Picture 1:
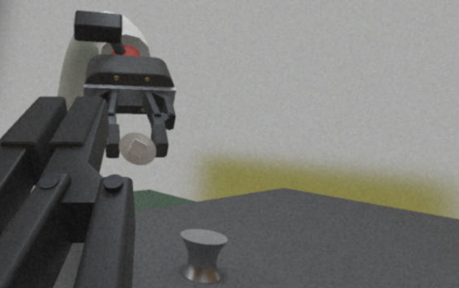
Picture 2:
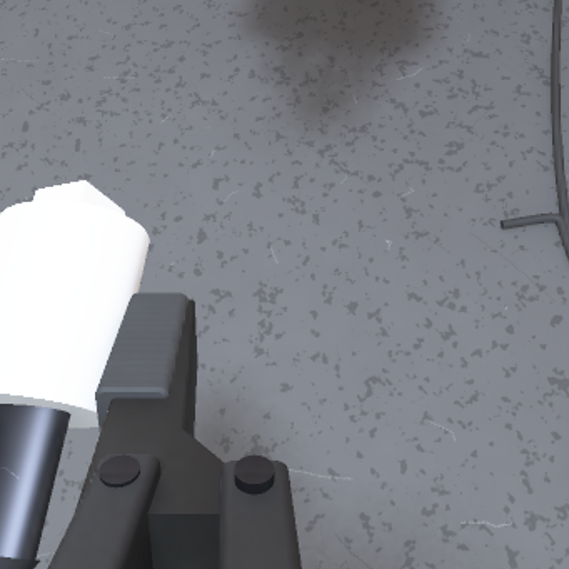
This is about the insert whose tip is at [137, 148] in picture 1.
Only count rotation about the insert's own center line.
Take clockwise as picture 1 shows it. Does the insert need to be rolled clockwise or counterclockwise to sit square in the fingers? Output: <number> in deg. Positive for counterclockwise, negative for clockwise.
27

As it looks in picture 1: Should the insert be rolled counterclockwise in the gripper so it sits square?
Yes
